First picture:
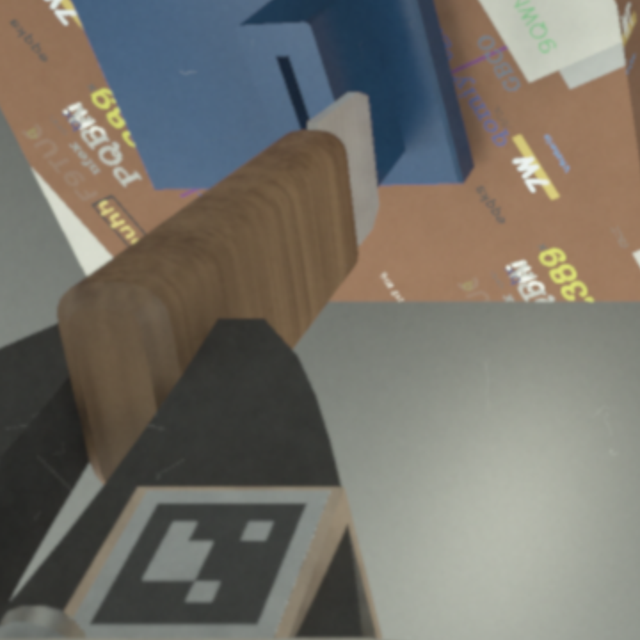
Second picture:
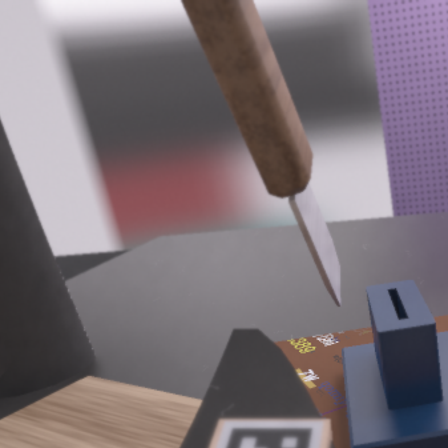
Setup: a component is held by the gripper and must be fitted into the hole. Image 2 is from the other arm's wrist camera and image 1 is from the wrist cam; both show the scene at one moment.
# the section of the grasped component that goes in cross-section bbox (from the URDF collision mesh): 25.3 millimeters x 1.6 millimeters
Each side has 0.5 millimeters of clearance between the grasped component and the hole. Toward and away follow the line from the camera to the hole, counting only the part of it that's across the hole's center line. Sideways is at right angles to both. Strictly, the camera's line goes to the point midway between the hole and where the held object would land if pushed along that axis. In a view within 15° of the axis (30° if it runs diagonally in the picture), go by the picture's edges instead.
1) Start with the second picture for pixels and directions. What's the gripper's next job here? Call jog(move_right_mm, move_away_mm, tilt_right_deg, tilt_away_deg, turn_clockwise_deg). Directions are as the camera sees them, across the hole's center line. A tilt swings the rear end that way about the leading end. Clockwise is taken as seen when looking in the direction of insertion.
jog(15.5, -3.4, 11, 14, -5)
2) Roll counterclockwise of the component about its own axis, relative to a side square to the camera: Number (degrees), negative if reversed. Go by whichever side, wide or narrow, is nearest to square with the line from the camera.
-12
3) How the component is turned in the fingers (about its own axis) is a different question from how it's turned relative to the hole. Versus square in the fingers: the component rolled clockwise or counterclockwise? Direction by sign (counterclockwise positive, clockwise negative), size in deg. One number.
0
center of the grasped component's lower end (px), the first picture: (371, 151)
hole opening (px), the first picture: (303, 120)
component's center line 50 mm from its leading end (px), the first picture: (289, 233)
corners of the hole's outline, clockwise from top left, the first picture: (275, 56), (288, 55), (330, 179), (317, 180)
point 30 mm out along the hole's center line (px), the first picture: (228, 198)
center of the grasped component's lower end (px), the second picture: (339, 285)
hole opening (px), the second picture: (397, 302)
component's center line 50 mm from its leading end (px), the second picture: (266, 112)
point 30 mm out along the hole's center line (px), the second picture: (384, 195)
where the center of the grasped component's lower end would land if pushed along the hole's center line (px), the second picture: (342, 306)
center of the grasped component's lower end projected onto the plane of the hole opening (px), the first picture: (383, 136)
